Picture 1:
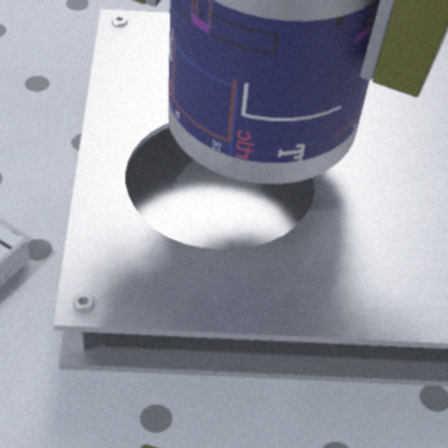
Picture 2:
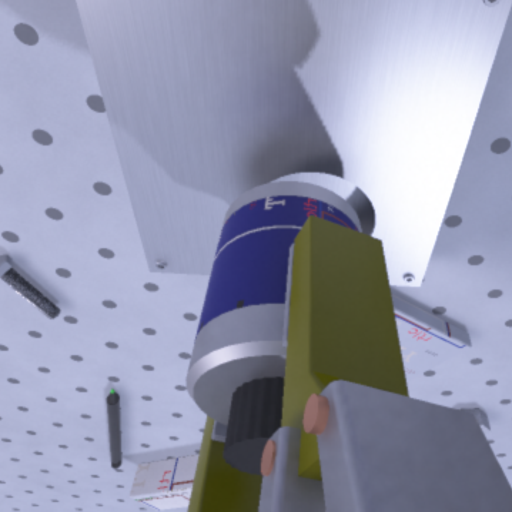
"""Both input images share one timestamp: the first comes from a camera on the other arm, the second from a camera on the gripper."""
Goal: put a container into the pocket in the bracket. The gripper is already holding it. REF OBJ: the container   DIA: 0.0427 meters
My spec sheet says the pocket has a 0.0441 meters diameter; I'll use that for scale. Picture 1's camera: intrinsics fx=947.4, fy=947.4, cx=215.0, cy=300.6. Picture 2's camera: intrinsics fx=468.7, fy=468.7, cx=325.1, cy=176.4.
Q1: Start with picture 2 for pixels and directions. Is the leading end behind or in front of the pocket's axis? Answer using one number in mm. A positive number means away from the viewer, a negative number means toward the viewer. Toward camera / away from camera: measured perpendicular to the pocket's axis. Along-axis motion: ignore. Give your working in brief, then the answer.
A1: Picture 2: leading end at (292, 228), pocket at (312, 221)
Picture 1: leading end at (261, 121), pocket at (220, 177)
Let g be the gap along the axis, d the offset away from picture 2's camera, and s the offset to the right in picture 2
s ≈ -6.2 mm
In picture 2 it looks 2.5 mm out along the axis: 0.71 g + 0.7 d + 0.02 s = 2.5
In picture 1 it looks 8.3 mm across the axis (right is positive): -1.0 d + 0.04 s = 8.3
Solving: g = 12.1 mm, d = -8.5 mm
Answer: -8.5
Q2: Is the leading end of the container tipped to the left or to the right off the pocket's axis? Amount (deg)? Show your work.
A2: Leading end at (292, 228)
50 mm back along its center line: (280, 385)
If it were straight, that would be at (278, 385)
The difference has a component of 2.5 px to the right
At about 4.32 px/mm, that's 2.5 / 4.32 = 0.6 mm
Its back end leans asin(0.6 / 50) = 1° that way, so its leading end points to the left
Answer: 1° left
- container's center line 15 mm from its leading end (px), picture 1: (268, 68)
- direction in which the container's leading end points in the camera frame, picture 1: [-0.06, 0.60, 0.80]
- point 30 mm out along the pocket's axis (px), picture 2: (308, 293)
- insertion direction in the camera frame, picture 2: [0.01, -0.64, 0.77]
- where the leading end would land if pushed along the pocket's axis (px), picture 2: (295, 202)
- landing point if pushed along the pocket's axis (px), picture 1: (256, 160)
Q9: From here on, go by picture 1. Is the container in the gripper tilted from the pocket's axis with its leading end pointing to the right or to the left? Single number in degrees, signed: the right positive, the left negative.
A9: 0
